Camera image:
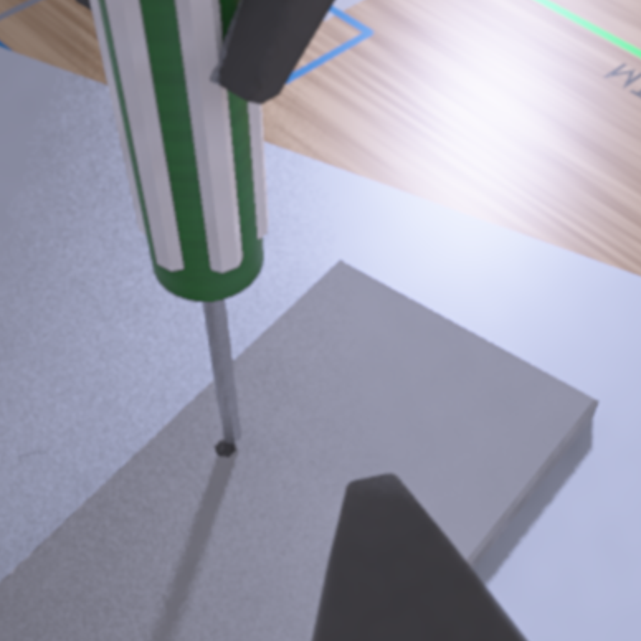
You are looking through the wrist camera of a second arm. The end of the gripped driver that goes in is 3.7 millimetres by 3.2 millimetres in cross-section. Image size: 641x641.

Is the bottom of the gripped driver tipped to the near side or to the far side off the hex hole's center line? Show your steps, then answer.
If it were straight, the gripped driver would be seen about 35° from end-on
It's seen about 32° from end-on
Its top leans 35 - 32 = 3° to the near side, so its bottom points to the far side
So: Far side

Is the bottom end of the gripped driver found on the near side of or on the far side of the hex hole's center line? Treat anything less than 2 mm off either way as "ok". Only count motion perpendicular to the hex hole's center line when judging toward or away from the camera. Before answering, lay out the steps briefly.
Bottom at (232, 436), hex hole at (225, 447)
Gap along the axis ≈ 1.3 mm
Pushed straight in, it lands at (232, 440)
Its miss has a component of 6.4 px to the far side
Scale that way ≈ 4.29 px/mm
Offset = 6.4 / 4.29 = 1.5 mm
So: ok

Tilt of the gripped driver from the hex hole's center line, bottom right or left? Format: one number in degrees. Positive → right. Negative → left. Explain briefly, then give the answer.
Bottom at (232, 436)
50 mm back along its center line: (208, 259)
If it were straight, that would be at (210, 245)
The difference has a component of 3.8 px left
At about 6.67 px/mm, that's 3.8 / 6.67 = 0.6 mm
Its top leans asin(0.6 / 50) = 1° that way, so its bottom points right
So: +1

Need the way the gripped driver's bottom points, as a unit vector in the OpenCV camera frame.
[0.04, 0.52, 0.85]
